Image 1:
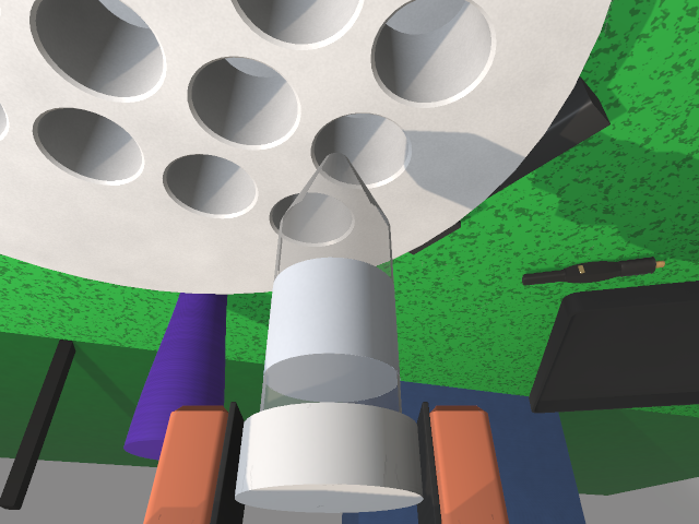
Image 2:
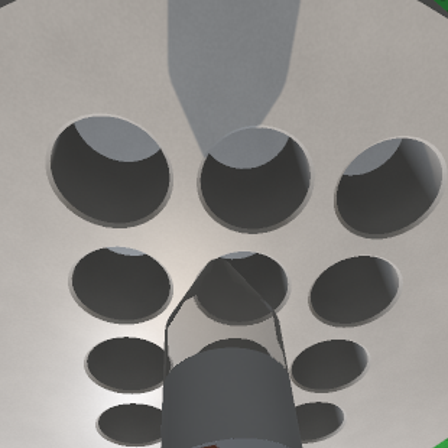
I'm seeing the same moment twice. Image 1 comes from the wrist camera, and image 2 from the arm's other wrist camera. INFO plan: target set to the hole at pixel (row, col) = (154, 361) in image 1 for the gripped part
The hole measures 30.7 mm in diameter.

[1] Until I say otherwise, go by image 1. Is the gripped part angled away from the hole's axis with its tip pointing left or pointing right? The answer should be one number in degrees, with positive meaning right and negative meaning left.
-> 0
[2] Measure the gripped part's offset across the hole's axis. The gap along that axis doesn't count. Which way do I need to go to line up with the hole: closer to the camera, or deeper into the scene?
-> Deeper into the scene.
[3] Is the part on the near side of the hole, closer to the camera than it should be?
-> Yes
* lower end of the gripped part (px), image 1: (336, 162)
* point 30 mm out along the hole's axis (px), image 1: (362, 226)
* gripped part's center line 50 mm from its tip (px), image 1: (333, 327)
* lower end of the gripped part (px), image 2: (218, 268)
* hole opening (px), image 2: (256, 184)
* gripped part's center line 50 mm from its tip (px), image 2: (229, 425)
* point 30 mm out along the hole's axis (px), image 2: (268, 250)
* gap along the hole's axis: 20.1 mm
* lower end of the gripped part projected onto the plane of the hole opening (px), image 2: (214, 225)
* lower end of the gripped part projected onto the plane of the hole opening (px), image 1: (337, 114)
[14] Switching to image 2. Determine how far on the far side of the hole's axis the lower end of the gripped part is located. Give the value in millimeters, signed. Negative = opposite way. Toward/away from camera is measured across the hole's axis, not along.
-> +11.5
